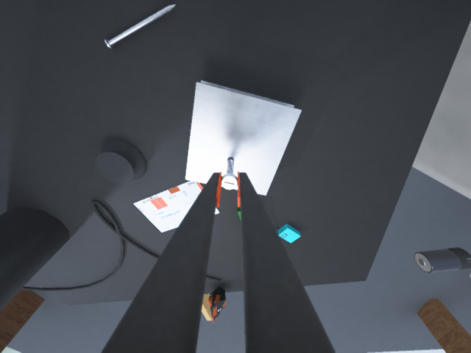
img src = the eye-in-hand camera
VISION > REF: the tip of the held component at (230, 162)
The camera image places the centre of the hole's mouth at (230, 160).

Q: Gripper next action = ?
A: It's lined up and straight, so guide it straight in.
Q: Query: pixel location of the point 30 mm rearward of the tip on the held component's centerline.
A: (229, 181)
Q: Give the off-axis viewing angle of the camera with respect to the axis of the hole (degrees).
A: 26 degrees
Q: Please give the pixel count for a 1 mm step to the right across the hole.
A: 1.2
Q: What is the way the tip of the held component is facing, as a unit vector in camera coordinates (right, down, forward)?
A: [0.00, -0.51, 0.86]
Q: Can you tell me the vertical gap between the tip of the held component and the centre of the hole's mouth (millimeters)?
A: 4 mm
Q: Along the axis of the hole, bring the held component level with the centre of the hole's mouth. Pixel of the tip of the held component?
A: (230, 160)
